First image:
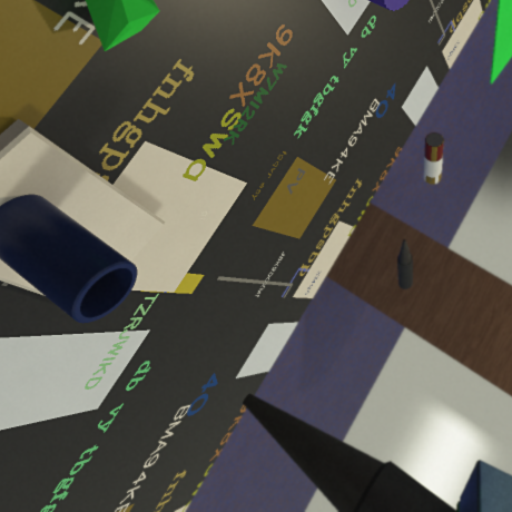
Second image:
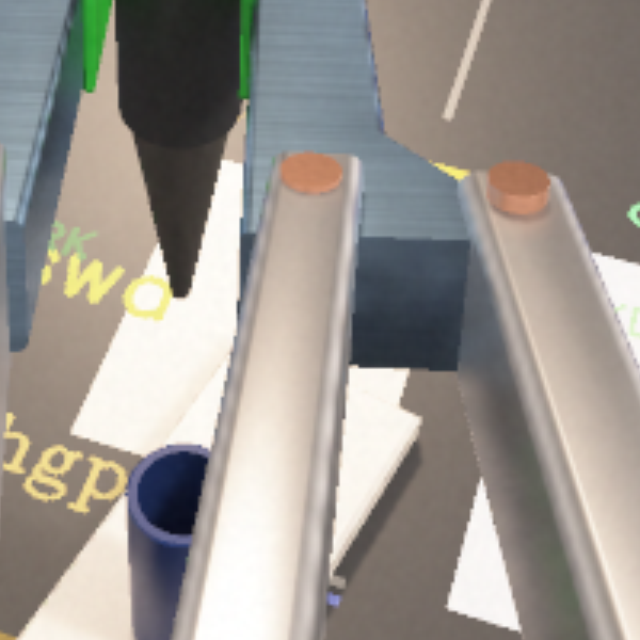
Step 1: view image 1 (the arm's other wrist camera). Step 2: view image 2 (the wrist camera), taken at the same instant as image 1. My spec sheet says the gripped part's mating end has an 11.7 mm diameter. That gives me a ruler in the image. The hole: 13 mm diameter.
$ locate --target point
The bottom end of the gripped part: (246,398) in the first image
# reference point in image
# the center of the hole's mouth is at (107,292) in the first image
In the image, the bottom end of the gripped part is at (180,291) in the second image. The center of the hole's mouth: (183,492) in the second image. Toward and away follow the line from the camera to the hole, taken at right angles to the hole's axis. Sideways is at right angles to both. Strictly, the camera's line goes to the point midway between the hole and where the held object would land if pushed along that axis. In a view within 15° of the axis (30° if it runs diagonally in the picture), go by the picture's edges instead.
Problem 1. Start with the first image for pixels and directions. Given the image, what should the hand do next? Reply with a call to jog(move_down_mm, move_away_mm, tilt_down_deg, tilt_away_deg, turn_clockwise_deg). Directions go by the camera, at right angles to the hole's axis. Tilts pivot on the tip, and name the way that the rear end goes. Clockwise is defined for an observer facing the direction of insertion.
jog(0.2, 0.0, 0, 0, 0)
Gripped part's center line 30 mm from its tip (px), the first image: (356,483)
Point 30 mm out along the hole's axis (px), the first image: (196,360)
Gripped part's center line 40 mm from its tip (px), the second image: (180,62)
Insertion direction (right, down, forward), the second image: [-0.01, 0.74, 0.67]
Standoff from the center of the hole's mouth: 45.3 mm
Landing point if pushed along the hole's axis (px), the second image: (182,491)
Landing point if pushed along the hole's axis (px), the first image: (108,291)
